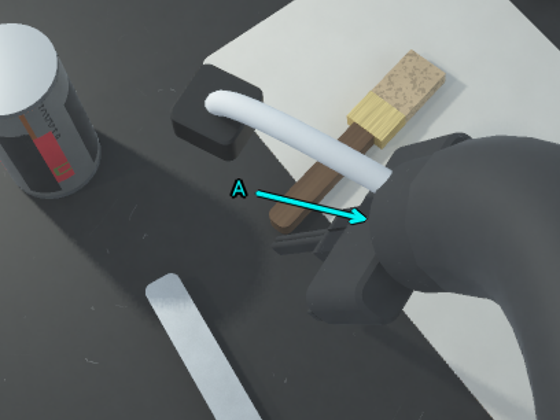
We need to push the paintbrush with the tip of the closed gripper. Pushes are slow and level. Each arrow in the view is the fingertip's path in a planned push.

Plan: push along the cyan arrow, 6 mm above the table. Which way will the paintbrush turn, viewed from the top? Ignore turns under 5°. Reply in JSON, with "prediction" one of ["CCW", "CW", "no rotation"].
{"prediction": "CCW"}
